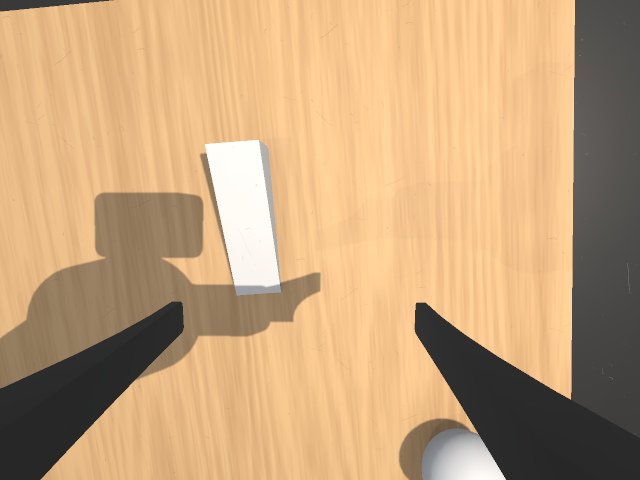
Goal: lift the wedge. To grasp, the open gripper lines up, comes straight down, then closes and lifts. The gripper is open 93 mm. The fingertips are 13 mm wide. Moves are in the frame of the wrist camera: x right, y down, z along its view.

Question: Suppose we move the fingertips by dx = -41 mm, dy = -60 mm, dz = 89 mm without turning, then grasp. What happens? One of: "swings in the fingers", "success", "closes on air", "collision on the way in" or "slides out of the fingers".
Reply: success

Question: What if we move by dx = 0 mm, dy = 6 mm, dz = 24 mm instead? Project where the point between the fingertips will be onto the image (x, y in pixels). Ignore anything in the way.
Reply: (301, 317)

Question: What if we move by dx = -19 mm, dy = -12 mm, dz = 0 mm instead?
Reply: (251, 287)

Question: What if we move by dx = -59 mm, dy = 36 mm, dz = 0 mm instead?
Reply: (151, 405)

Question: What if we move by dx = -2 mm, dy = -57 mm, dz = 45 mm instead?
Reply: (301, 190)

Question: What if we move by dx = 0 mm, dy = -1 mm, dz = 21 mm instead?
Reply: (301, 303)

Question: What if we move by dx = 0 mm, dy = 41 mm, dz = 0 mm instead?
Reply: (298, 418)
